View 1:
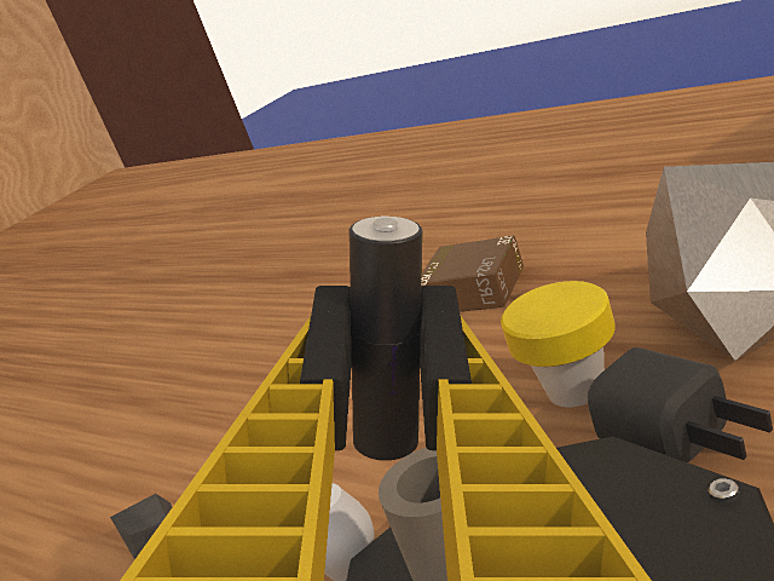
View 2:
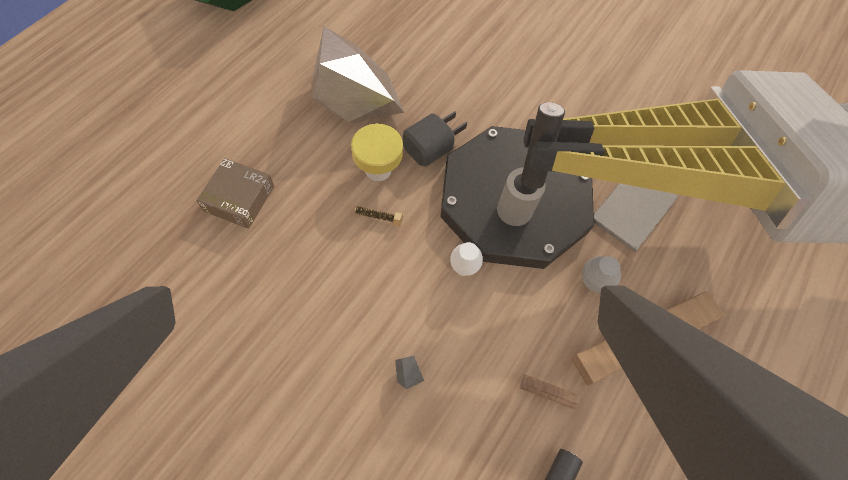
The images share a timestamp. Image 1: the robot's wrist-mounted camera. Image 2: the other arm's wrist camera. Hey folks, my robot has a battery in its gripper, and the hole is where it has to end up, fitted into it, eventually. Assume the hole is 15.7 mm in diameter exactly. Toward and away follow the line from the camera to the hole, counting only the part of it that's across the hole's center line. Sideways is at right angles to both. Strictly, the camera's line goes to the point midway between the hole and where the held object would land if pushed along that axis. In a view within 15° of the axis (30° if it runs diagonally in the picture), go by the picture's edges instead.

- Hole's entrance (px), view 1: [429, 478]
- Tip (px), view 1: [385, 442]
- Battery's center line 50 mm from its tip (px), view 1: [385, 227]
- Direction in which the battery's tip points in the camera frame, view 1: [0.00, 0.91, 0.42]
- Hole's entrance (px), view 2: [526, 183]
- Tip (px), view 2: [532, 181]
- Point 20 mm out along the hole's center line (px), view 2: [533, 166]
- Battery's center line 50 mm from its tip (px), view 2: [551, 109]
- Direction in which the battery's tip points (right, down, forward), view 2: [-0.05, 0.69, 0.72]
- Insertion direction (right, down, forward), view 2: [-0.04, 0.43, 0.90]
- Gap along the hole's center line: 13 mm
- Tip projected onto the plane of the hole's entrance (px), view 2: [527, 192]
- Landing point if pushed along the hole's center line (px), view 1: [403, 486]
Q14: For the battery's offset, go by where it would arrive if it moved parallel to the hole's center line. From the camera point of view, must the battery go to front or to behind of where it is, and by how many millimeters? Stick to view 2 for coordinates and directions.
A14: To behind, 5 mm
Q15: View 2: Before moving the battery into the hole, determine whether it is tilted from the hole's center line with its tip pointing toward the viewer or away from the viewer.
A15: Toward
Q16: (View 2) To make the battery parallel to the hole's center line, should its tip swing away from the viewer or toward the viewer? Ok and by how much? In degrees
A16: Away, 17°
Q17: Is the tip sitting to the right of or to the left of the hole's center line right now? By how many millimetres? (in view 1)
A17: Left, 6 mm
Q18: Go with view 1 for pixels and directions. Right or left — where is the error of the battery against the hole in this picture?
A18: Left
